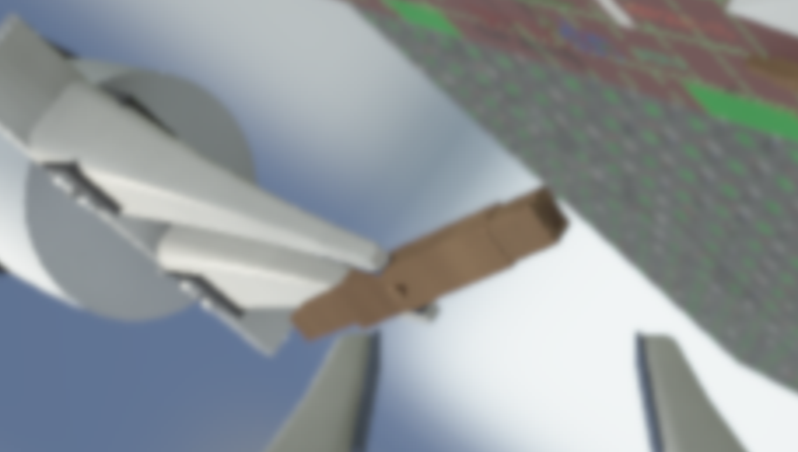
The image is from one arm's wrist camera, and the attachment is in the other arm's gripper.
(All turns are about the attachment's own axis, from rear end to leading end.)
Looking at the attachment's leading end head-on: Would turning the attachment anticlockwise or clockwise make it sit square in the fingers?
anticlockwise
